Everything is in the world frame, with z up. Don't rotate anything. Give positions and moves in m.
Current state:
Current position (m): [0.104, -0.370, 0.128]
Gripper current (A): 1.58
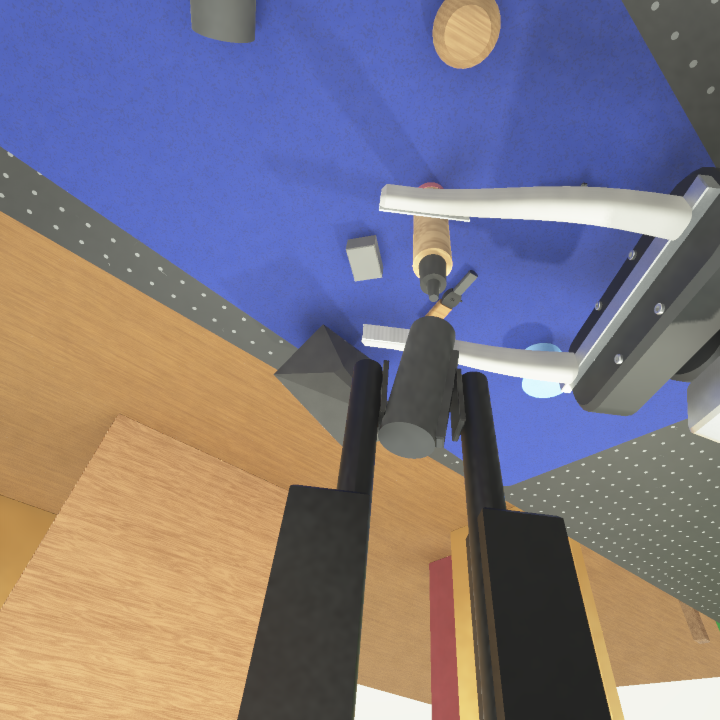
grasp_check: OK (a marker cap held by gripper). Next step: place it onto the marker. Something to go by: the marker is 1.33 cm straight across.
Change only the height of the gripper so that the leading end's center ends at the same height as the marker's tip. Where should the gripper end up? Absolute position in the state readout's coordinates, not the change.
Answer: [0.104, -0.370, 0.091]
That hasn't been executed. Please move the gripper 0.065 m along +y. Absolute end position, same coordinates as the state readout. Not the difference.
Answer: [0.104, -0.305, 0.128]
